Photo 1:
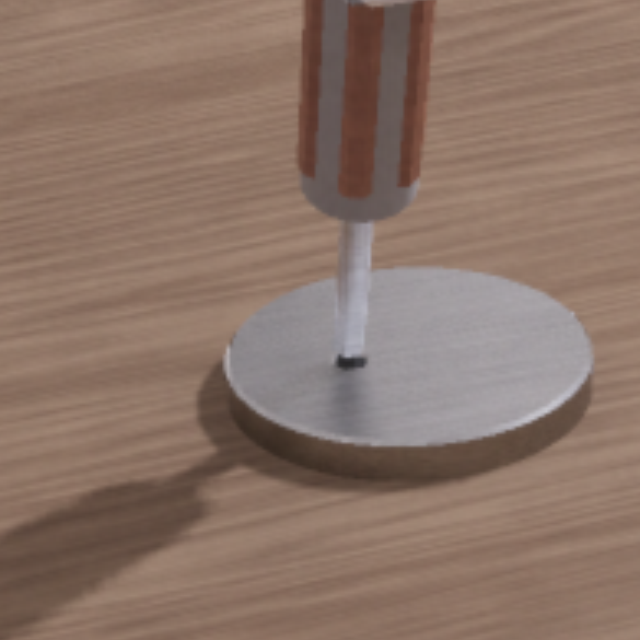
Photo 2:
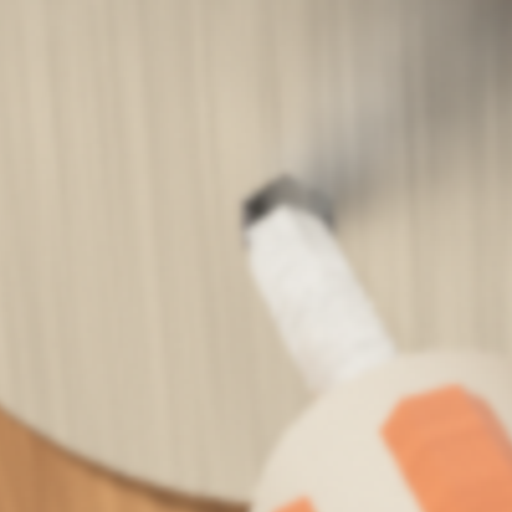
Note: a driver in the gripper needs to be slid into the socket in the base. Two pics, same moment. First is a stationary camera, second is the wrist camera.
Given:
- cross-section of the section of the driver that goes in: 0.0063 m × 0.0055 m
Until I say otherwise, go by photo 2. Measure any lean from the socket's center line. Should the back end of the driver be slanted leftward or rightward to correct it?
It should be slanted leftward.
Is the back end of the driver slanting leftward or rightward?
It slants rightward.
